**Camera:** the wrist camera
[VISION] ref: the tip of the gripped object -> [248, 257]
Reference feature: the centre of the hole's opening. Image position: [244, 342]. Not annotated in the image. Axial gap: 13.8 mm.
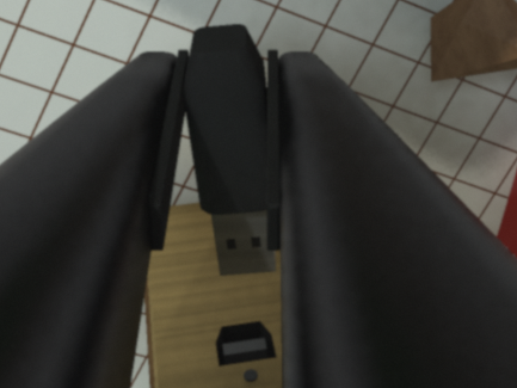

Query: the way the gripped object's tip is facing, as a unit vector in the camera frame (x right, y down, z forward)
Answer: [0.10, 0.92, 0.39]

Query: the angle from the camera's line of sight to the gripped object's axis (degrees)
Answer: 50°

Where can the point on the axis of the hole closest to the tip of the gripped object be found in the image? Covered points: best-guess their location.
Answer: [239, 268]

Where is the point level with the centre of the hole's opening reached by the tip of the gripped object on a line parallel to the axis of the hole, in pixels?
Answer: [252, 331]

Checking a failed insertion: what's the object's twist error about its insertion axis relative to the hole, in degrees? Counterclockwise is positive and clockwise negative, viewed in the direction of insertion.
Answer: -9°

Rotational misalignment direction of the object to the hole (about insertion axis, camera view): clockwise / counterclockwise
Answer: clockwise

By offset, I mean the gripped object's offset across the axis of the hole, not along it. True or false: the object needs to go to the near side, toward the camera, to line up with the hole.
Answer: True

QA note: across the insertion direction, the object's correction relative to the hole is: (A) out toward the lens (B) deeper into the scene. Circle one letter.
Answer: A

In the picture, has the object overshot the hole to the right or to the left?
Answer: It has overshot to the right.

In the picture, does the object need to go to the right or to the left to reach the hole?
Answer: It needs to go to the left.

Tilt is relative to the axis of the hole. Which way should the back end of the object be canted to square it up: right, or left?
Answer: It should be canted right.

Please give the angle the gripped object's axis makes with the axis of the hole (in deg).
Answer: 4°
